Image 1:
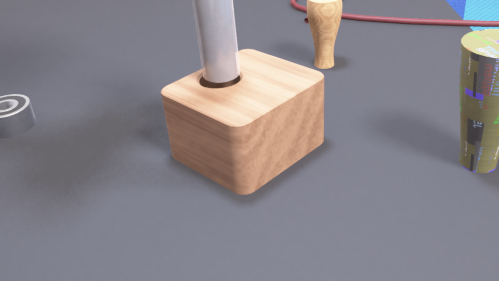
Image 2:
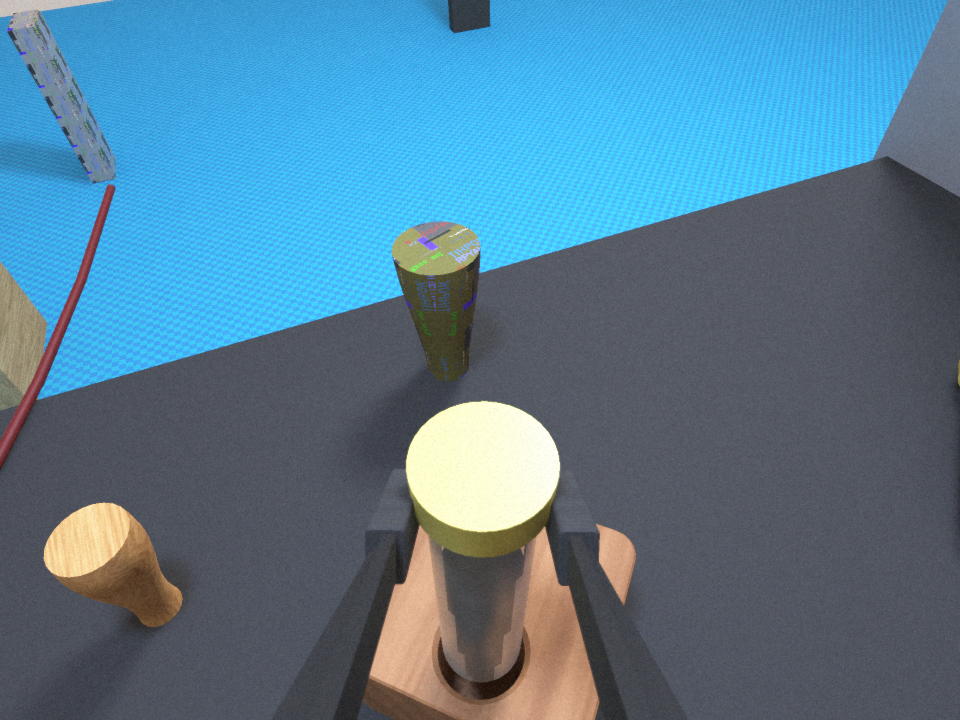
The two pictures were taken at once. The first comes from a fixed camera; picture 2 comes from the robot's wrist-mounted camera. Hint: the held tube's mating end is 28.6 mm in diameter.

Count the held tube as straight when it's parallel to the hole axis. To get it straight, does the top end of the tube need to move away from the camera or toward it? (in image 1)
Away
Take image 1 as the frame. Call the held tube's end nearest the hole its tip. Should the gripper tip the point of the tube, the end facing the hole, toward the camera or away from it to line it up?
Toward the camera
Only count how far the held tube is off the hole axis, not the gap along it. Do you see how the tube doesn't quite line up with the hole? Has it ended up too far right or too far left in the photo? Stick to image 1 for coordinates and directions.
It's ended up too far right.
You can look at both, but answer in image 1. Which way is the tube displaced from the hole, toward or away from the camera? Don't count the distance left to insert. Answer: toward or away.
toward
